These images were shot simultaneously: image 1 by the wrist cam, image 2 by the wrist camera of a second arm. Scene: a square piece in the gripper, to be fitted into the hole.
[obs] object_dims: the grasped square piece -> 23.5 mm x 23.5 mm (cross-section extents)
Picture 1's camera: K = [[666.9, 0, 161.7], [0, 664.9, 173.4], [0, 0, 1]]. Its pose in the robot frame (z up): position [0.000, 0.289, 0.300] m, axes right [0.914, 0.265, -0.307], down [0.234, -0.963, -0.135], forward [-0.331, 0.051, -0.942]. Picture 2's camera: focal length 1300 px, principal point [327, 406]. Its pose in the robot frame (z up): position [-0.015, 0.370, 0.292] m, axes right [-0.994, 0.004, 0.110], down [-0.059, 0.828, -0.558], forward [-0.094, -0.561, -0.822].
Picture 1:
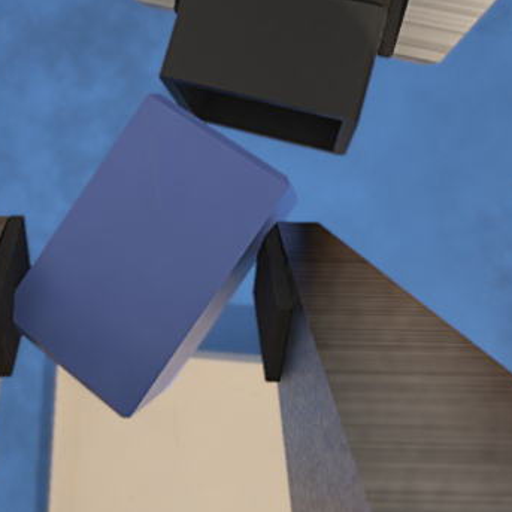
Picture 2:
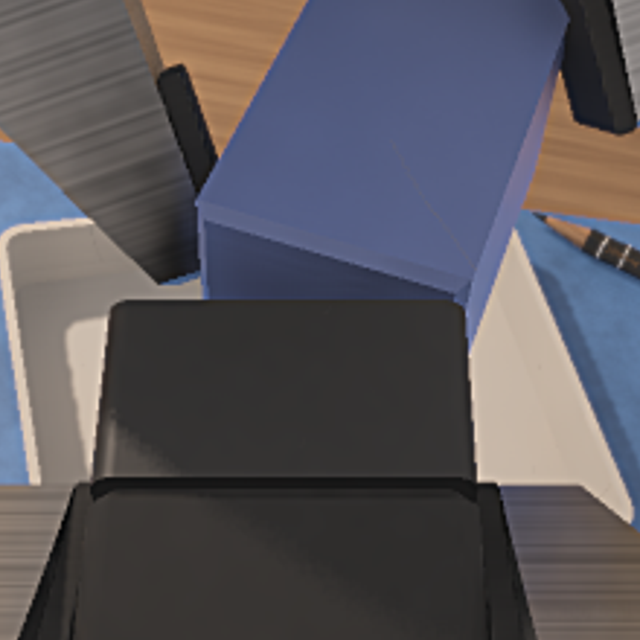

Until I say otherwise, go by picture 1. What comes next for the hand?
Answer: Swing the square piece's tail end 19° right and 5° towards the camera, pivoting on its tip. Turn it 2° clockwise, as seen from its tail end. Move the square piece 2.8 mm right and 1.2 mm away from the camera. Then slide it straight in.

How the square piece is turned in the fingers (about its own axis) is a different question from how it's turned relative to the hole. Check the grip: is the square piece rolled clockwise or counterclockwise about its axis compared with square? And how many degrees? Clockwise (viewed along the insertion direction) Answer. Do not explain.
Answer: Counterclockwise, 17°
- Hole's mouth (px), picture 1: [259, 119]
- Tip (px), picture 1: [232, 146]
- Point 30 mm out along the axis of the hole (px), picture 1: [206, 308]
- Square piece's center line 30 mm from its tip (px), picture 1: [123, 307]
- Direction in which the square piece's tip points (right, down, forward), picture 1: [0.56, -0.83, -0.04]
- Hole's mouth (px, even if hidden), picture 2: [291, 397]
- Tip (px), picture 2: [322, 336]
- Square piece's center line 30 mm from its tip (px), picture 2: [421, 113]
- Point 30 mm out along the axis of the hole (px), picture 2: [295, 140]
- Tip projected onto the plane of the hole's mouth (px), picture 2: [321, 387]
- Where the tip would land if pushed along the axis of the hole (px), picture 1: [242, 113]

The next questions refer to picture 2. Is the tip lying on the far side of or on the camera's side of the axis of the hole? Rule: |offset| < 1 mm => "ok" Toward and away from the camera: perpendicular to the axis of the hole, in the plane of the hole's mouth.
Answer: Camera's side

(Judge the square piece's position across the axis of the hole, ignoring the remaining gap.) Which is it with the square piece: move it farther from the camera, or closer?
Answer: Move it farther from the camera, 1.6 mm.
